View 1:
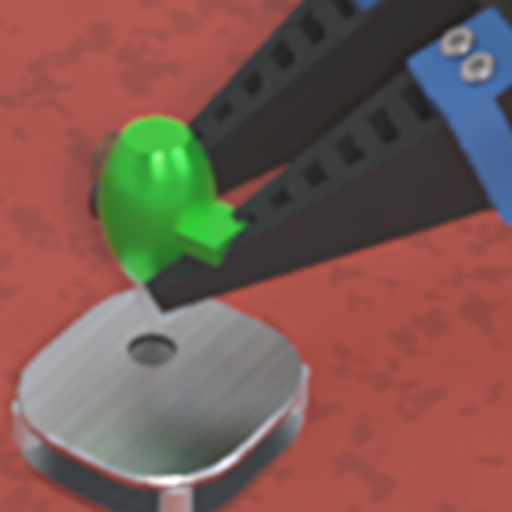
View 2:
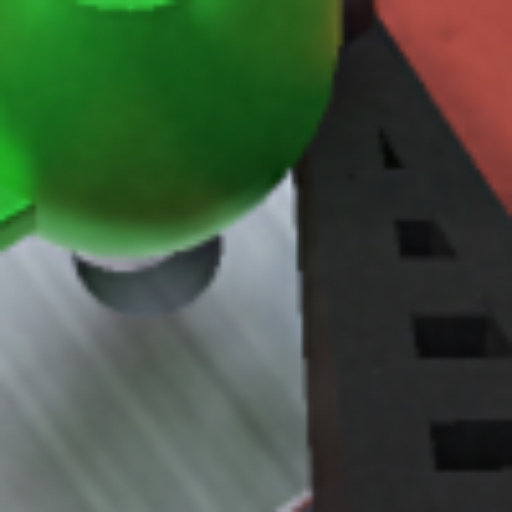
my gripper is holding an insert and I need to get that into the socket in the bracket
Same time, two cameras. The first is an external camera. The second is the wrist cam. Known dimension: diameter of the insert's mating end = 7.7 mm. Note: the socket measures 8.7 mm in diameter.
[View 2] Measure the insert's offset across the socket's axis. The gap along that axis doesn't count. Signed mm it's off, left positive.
1 mm
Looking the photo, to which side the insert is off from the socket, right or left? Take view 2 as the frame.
Left
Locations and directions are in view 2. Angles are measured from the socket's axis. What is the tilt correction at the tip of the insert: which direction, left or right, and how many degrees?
Right, 4°
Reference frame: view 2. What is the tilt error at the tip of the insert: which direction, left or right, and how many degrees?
Left, 4°
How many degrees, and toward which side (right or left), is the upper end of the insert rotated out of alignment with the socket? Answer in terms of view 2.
4° to the right
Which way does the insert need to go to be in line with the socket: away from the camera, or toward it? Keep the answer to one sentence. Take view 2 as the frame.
It needs to go away from the camera.
